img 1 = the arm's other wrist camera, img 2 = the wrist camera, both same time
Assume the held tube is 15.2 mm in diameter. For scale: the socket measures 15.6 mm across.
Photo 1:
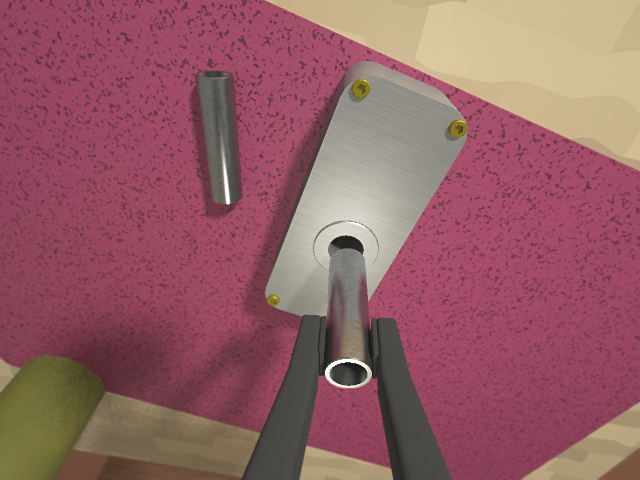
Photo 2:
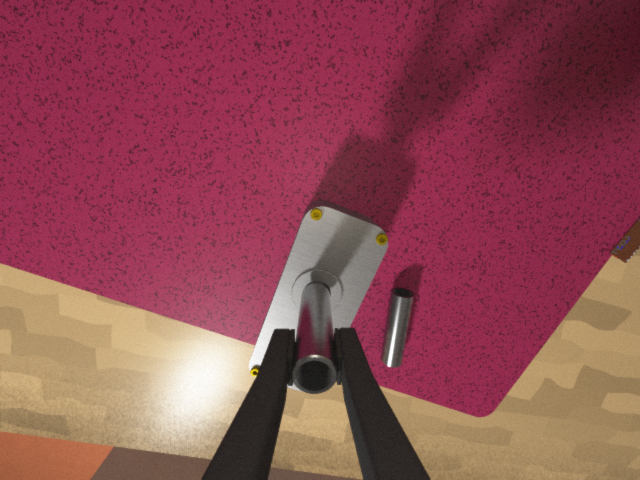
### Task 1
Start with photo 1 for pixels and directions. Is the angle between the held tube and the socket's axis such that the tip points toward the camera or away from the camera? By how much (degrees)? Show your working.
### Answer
Tip at (347, 262)
50 mm back along its center line: (348, 361)
If it were straight, that would be at (346, 358)
The difference has a component of 2.4 px away from the camera
At about 2.08 px/mm, that's 2.4 / 2.08 = 1.2 mm
Its tail end leans asin(1.2 / 50) = 1° that way, so its tip points toward the camera
Answer: toward, 1°
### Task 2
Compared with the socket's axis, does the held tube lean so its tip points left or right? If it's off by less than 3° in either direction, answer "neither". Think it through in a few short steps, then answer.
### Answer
Tip at (347, 262)
50 mm back along its center line: (348, 361)
If it were straight, that would be at (346, 358)
The difference has a component of 1.4 px right
At about 3.17 px/mm, that's 1.4 / 3.17 = 0.4 mm
Its tail end leans asin(0.4 / 50) = 0° that way
Answer: neither
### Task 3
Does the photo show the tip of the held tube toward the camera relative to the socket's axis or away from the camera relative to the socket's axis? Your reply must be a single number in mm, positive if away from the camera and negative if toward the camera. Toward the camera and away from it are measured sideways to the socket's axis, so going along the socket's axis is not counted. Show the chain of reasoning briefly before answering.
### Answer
Photo 1: tip at (347, 262), socket at (345, 250)
Photo 2: tip at (315, 296), socket at (316, 293)
Let g be the gap along the axis, d the offset away from photo 1's camera, and s the offset to the right in photo 1
s ≈ 0.7 mm
In photo 1 it looks 5.4 mm out along the axis: 0.58 g + 0.82 d = 5.4
In photo 2 it looks 1.5 mm out along the axis: 0.47 g - 0.88 d + 0.01 s = 1.5
Solving: g = 6.7 mm, d = 1.9 mm
Answer: 1.9
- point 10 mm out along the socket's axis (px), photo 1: (345, 264)
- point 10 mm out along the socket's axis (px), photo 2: (317, 302)
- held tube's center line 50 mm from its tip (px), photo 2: (314, 364)
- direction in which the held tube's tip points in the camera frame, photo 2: [-0.01, -0.25, 0.97]
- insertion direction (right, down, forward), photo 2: [-0.02, -0.27, 0.96]
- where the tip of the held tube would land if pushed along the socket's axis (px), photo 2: (315, 290)
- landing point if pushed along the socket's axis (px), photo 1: (347, 253)
